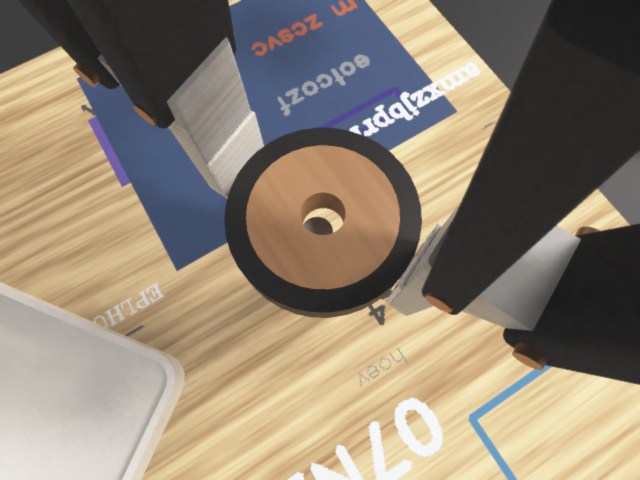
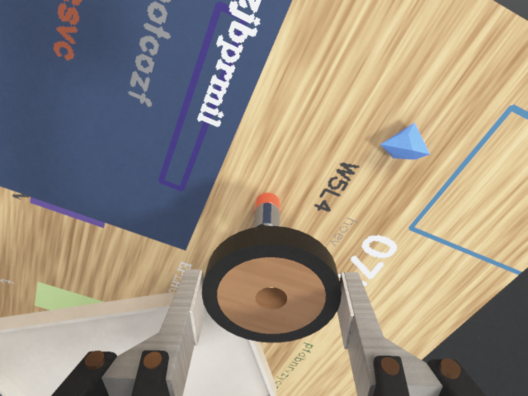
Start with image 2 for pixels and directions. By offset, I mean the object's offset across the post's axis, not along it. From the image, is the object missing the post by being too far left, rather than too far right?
No
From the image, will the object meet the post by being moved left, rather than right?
Yes
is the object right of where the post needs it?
yes
